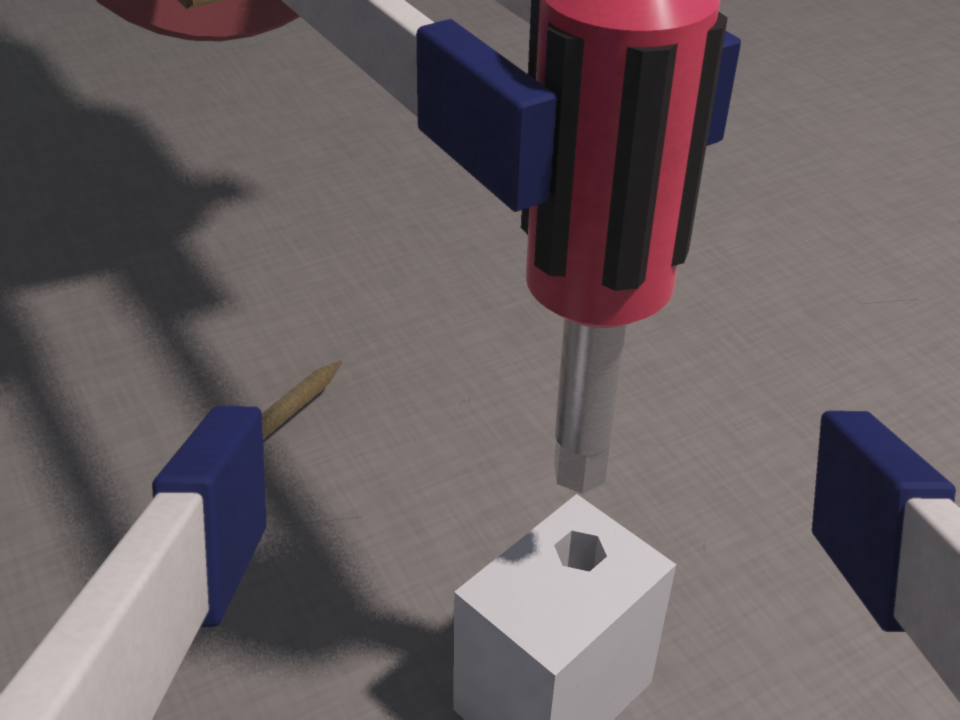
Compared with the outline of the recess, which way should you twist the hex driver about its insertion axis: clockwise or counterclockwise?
Twist it counterclockwise.

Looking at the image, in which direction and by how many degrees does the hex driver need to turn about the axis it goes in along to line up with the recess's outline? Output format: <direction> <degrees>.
counterclockwise 12.9

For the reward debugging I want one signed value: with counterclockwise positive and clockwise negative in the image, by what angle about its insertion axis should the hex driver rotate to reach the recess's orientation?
12.9°

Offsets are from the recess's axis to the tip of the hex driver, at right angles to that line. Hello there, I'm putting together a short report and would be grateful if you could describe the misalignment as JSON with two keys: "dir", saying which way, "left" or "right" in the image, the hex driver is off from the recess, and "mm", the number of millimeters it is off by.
{"dir": "left", "mm": 1.8}

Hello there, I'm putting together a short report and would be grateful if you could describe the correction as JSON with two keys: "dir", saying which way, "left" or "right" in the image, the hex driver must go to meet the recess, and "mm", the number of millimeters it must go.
{"dir": "right", "mm": 1.8}

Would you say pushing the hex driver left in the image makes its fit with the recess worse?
Yes

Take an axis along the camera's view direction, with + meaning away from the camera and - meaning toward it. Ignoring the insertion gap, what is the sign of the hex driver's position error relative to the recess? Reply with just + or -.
-

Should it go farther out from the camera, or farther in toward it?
Farther out from the camera, 1.5 mm.

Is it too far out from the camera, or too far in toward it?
Too far in toward the camera, 1.5 mm.
